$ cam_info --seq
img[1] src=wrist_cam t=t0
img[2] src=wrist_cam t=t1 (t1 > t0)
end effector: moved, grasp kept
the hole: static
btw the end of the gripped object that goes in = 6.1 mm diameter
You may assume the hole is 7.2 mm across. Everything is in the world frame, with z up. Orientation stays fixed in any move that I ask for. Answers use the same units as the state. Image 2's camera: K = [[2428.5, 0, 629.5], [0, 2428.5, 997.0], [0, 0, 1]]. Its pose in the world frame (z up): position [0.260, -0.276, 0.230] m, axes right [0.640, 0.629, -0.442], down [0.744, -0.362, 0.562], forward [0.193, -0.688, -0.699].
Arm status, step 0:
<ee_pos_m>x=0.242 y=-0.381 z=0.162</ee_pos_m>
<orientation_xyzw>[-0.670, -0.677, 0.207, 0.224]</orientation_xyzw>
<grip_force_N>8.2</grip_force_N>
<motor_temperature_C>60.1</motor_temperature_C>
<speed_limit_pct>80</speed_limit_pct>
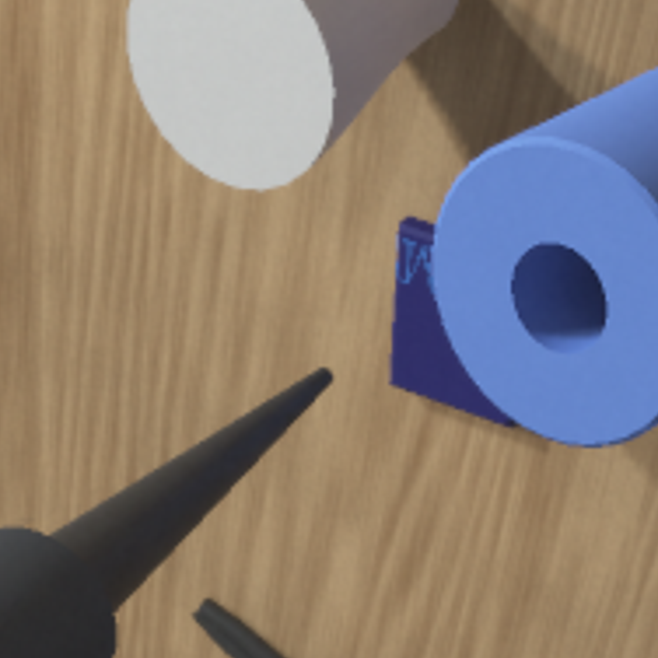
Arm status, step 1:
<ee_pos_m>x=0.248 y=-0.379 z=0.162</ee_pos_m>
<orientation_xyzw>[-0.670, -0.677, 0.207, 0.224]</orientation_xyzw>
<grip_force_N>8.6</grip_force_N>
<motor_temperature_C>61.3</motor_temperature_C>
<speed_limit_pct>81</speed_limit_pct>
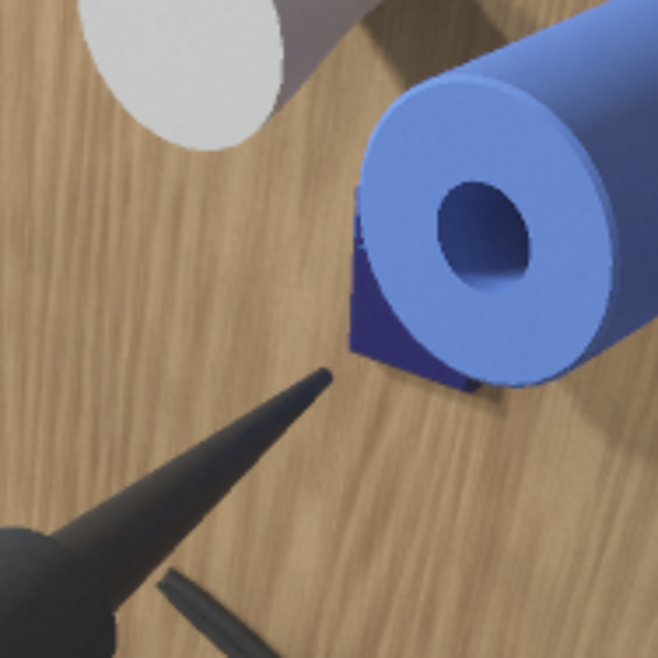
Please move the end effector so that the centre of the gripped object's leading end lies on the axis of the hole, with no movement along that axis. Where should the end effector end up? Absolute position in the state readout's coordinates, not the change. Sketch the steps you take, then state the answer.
Now at x=0.248 y=-0.379 z=0.162
Move by x=0.000 y=0.012 z=0.000
x: 0.248 + 0.000 = 0.248
y: -0.379 + 0.012 = -0.367
z: 0.162 + 0.000 = 0.162
So: x=0.248 y=-0.367 z=0.162
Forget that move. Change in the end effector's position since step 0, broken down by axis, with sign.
x=0.006 y=0.002 z=0.000
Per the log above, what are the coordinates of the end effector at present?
x=0.248 y=-0.379 z=0.162
